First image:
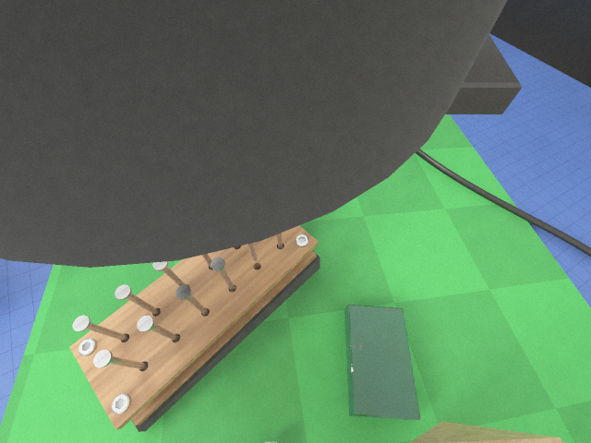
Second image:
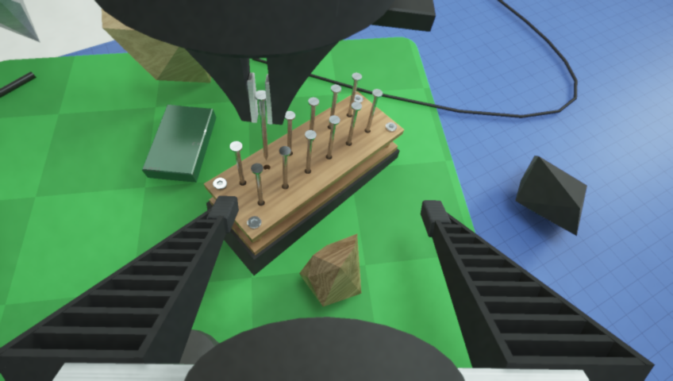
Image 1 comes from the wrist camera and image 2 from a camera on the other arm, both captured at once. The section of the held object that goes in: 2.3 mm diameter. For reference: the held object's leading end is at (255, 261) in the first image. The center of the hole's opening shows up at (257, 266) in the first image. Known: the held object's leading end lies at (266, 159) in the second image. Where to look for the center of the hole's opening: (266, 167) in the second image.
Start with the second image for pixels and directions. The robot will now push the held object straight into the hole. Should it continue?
Yes. It's lined up and straight, so guide it straight in.
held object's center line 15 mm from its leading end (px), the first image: (251, 245)
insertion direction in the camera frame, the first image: [0.00, 0.51, 0.86]
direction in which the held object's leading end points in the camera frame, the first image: [0.00, 0.51, 0.86]
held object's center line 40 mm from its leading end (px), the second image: (261, 99)
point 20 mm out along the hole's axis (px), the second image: (264, 141)
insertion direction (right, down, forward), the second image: [-0.11, 0.53, 0.84]
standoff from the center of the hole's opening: 6 mm
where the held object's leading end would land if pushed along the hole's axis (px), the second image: (266, 167)
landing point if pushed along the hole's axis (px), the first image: (257, 266)
